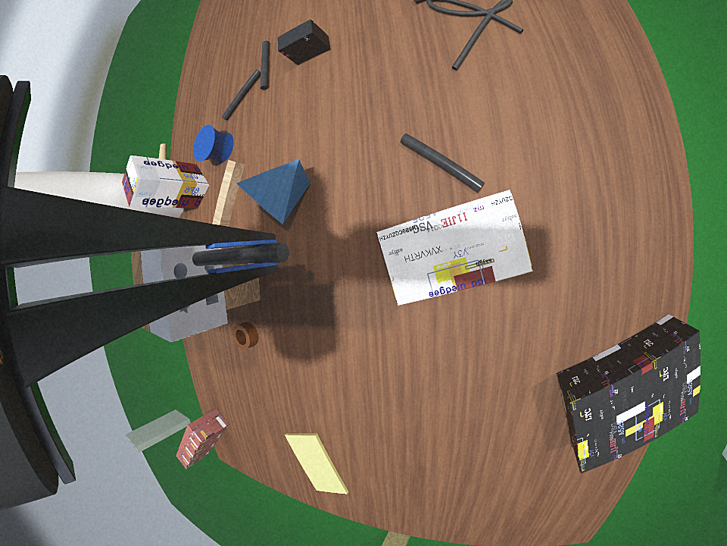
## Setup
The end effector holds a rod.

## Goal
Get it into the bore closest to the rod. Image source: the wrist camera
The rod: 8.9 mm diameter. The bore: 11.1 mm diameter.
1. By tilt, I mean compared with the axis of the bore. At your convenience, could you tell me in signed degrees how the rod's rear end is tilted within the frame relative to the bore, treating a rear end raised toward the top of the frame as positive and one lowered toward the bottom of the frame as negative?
+3°

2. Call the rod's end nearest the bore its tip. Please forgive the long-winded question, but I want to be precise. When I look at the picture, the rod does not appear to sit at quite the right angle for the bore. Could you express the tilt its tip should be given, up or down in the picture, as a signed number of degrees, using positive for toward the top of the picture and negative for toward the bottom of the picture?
+3°

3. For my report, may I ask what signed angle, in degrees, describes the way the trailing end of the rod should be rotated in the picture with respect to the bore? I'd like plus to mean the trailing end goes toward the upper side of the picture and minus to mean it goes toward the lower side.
-3°

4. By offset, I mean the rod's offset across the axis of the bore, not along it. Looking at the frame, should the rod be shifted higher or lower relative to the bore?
Lower
